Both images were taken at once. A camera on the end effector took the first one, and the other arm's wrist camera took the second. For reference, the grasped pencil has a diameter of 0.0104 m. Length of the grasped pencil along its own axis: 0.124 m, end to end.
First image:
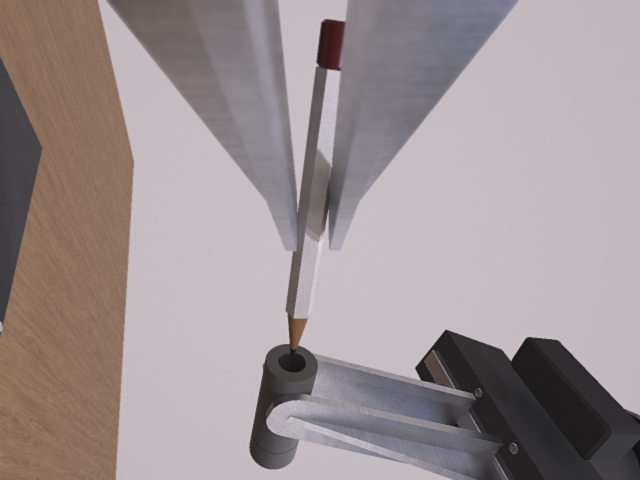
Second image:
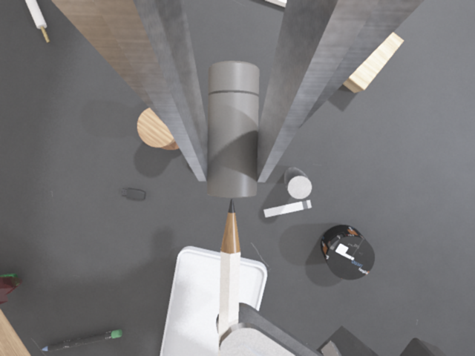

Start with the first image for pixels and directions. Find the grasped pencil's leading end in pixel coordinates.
x=292, y=357
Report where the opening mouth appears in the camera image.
x=292, y=361
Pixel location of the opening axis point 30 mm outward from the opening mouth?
x=305, y=303
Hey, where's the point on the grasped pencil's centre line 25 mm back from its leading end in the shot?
x=299, y=308
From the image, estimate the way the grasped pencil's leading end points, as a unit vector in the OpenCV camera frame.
[-0.14, 0.88, 0.45]
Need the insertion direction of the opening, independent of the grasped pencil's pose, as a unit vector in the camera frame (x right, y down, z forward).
[-0.20, 0.87, 0.45]
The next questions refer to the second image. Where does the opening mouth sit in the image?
x=231, y=194
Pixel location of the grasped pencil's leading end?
x=231, y=199
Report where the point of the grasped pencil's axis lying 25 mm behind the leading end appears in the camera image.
x=230, y=252
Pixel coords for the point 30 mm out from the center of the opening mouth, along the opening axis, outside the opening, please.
x=230, y=259
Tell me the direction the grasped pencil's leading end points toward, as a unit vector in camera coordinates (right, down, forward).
[0.03, -0.99, -0.13]
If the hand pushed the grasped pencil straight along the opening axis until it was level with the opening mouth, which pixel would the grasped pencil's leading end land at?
x=232, y=194
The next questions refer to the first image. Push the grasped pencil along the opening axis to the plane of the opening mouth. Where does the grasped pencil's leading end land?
x=291, y=361
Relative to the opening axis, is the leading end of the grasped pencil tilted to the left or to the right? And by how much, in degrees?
3° right
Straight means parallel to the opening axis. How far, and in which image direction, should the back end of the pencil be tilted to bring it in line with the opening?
3° to the right
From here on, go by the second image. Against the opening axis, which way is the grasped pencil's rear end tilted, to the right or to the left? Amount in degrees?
1° left
